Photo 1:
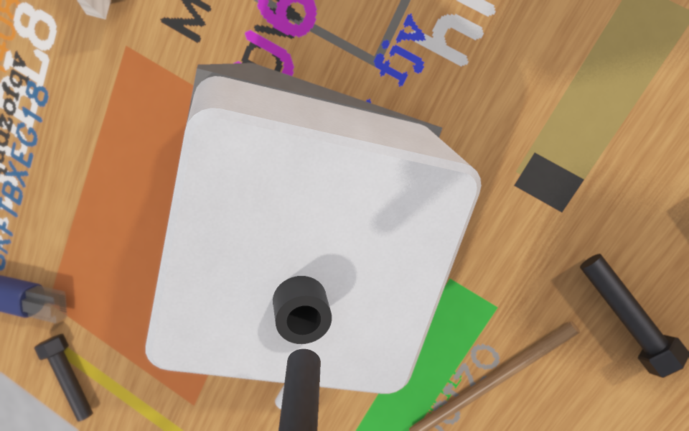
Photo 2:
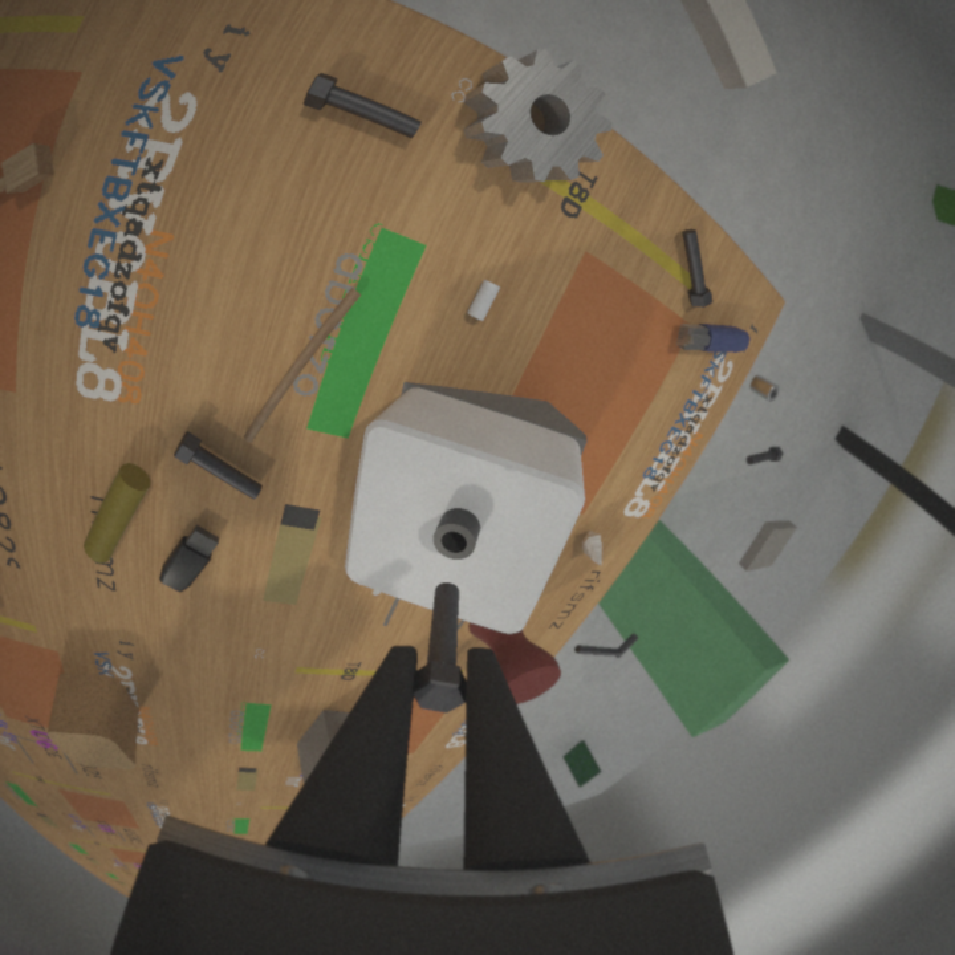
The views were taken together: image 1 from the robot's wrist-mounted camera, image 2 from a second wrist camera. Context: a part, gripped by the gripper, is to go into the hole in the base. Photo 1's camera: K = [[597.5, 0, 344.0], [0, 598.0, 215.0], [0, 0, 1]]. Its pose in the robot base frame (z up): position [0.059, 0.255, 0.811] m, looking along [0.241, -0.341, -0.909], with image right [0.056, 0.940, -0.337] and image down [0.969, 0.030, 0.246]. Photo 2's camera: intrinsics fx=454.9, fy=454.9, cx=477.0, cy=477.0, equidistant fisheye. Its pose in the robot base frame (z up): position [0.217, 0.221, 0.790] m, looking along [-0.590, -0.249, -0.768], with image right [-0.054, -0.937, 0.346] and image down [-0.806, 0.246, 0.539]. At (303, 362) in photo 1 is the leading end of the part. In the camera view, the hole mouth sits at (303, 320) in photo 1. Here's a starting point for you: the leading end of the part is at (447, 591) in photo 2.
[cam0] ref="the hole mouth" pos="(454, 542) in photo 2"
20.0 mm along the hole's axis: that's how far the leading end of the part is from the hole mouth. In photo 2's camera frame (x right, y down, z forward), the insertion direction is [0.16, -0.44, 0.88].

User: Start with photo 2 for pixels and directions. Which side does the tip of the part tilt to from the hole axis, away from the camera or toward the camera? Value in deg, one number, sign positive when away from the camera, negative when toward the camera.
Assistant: 4
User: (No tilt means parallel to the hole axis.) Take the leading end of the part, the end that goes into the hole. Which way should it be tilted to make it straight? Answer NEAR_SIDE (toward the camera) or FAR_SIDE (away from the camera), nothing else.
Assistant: NEAR_SIDE
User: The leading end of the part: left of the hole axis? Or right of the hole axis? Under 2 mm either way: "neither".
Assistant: right
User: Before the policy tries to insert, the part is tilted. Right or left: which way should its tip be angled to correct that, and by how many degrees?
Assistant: Right, 9 degrees
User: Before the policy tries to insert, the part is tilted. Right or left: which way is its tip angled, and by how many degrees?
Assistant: Left, 9 degrees
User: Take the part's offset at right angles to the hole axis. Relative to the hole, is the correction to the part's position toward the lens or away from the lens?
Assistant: Toward the lens
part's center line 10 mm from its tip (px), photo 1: (301, 396)
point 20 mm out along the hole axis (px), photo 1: (314, 373)
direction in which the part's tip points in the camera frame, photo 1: [0.00, -0.42, 0.91]
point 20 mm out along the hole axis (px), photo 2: (439, 582)
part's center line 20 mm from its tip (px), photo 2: (443, 642)
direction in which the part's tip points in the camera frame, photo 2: [0.00, -0.42, 0.91]
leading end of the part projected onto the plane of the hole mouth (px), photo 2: (461, 550)
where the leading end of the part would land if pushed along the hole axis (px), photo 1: (294, 310)
